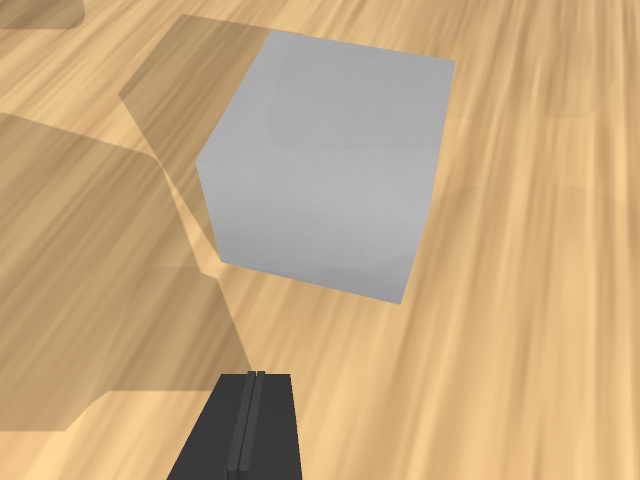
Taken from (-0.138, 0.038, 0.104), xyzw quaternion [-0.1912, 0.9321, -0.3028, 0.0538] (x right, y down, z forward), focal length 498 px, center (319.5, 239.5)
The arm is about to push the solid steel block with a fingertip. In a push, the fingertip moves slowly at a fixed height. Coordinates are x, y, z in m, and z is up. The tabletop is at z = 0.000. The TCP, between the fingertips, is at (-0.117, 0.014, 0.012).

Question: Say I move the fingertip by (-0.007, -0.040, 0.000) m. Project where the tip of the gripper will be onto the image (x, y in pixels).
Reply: (365, 250)

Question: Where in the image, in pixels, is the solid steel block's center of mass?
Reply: (334, 164)

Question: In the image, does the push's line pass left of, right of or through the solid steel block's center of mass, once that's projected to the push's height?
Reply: Right of it

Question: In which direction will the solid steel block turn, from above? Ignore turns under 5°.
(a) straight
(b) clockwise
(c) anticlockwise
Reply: c
